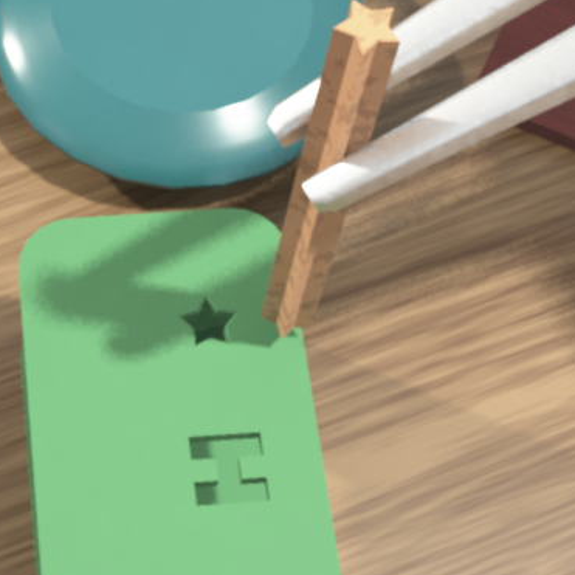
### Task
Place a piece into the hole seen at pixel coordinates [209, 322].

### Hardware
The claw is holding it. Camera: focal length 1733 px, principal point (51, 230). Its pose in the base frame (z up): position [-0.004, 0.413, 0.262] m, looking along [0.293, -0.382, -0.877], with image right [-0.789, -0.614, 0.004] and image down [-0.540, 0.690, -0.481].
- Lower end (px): (286, 315)
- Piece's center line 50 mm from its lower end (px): (338, 132)
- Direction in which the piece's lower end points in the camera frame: [0.00, 0.48, 0.88]
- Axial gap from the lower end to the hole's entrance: 3 mm
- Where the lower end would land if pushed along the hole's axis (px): (284, 325)
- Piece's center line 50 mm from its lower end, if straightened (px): (338, 132)
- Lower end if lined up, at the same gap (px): (211, 313)
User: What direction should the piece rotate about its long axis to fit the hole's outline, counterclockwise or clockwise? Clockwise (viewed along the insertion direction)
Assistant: Clockwise
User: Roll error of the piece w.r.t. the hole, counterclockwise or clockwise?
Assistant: Counterclockwise
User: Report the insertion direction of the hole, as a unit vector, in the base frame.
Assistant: [0.00, 0.00, -1.00]
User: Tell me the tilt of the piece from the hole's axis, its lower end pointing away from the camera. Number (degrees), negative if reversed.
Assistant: 0
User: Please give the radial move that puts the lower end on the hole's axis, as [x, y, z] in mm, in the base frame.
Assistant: [8.8, 6.4, 0.0]
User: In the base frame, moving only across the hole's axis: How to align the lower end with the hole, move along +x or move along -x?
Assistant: +x
